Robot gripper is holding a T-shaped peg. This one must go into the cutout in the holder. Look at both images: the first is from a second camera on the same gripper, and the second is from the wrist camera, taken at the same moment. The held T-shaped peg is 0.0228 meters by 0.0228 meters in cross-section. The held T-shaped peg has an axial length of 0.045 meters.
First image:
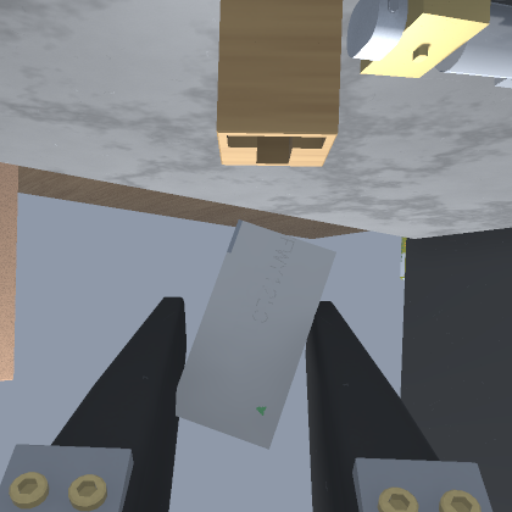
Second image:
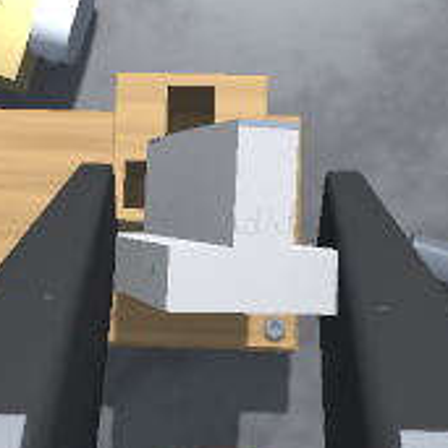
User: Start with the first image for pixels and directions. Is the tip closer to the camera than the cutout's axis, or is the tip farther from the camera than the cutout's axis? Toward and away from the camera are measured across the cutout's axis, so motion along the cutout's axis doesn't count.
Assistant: closer
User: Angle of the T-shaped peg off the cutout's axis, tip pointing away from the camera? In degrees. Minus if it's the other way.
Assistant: +10
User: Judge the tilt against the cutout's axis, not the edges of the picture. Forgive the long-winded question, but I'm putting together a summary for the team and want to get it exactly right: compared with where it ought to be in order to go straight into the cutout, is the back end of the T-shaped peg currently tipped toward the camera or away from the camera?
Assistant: Toward
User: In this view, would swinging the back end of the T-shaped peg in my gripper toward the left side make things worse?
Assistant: Yes
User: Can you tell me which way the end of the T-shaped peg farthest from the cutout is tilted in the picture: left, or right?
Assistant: Left
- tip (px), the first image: (283, 250)
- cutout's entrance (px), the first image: (274, 151)
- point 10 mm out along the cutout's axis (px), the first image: (272, 188)
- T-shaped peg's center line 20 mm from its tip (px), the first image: (255, 328)
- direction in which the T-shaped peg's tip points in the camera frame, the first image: [0.34, -0.93, 0.13]
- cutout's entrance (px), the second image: (189, 147)
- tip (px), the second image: (167, 211)
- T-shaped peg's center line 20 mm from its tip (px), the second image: (202, 213)
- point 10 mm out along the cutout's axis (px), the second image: (187, 135)
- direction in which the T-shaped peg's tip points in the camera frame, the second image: [-0.26, -0.04, 0.97]
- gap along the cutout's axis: 29 mm
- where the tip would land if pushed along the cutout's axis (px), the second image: (173, 236)
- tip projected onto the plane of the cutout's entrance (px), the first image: (287, 129)
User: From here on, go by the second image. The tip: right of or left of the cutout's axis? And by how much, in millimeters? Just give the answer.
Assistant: 3 mm left
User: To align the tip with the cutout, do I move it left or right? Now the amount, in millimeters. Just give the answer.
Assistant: 3 mm right
